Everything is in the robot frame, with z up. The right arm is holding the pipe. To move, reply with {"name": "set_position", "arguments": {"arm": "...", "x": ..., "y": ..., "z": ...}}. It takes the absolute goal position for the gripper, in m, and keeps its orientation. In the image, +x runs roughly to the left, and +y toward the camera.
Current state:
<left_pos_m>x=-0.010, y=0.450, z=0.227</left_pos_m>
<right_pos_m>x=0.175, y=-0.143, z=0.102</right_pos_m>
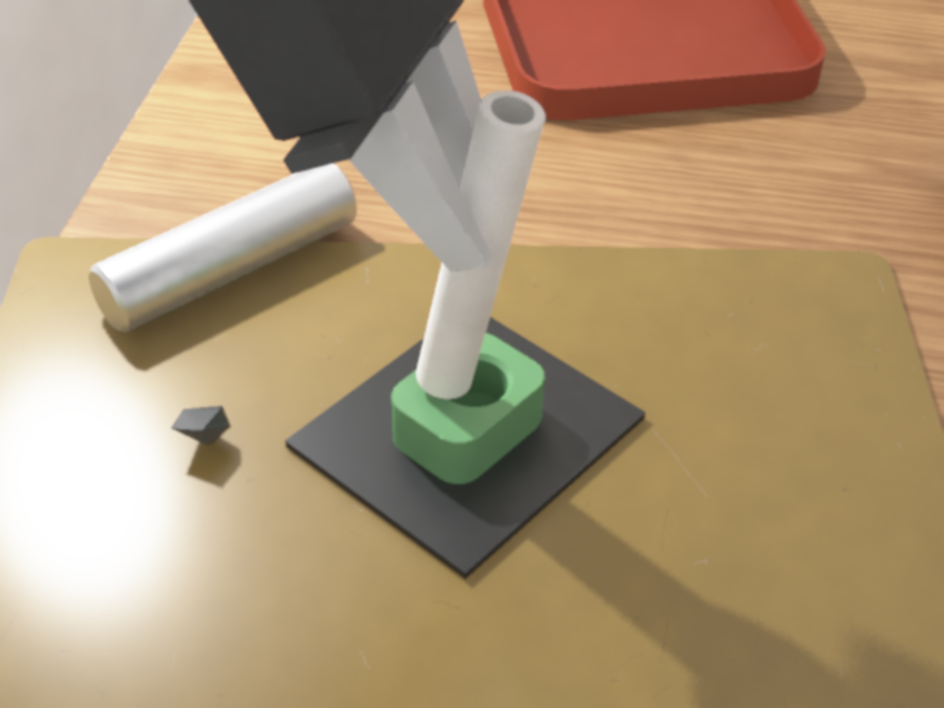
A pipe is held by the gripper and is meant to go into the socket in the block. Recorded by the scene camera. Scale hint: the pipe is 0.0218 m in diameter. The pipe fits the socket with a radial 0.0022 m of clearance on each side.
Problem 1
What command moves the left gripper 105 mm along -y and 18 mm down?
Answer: {"name": "set_position", "arguments": {"arm": "left", "x": -0.010, "y": 0.345, "z": 0.209}}
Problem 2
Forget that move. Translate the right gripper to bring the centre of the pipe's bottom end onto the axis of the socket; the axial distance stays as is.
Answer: {"name": "set_position", "arguments": {"arm": "right", "x": 0.163, "y": -0.147, "z": 0.102}}
